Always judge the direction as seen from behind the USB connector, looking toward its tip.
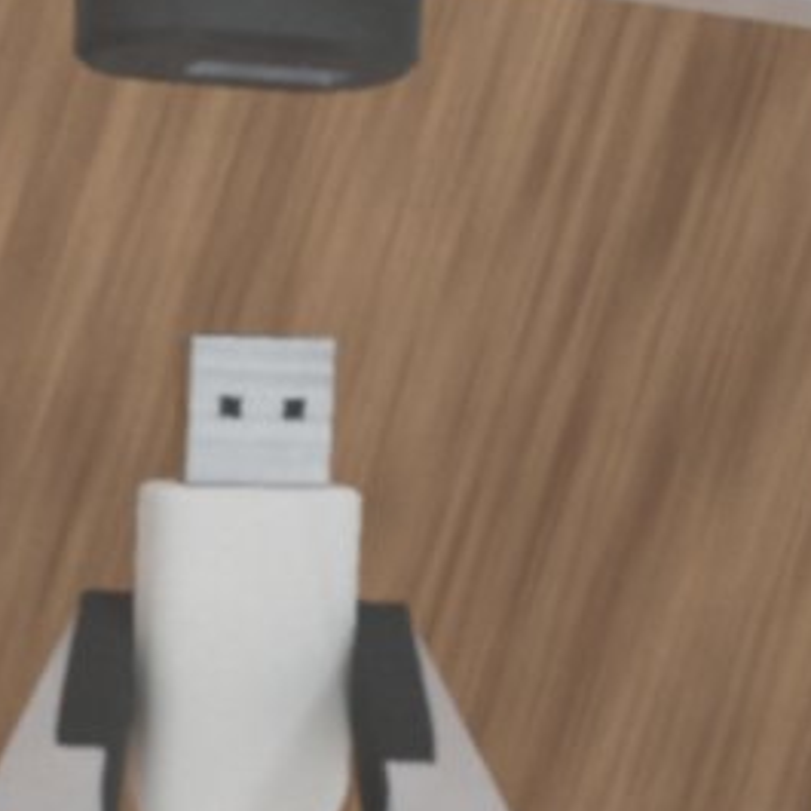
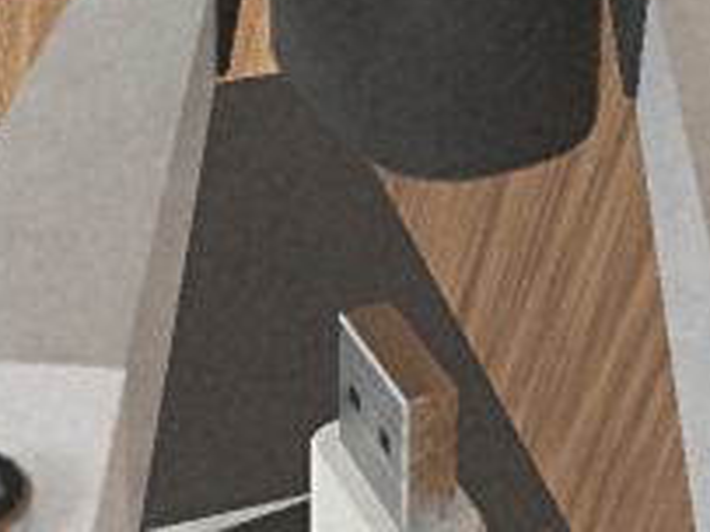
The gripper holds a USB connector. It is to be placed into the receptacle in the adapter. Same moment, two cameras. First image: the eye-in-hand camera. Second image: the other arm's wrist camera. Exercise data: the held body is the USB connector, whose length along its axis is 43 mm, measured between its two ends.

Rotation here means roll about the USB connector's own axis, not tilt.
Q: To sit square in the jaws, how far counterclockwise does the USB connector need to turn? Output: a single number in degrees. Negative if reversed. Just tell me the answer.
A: 17
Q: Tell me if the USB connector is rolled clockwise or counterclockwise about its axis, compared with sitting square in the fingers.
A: Clockwise
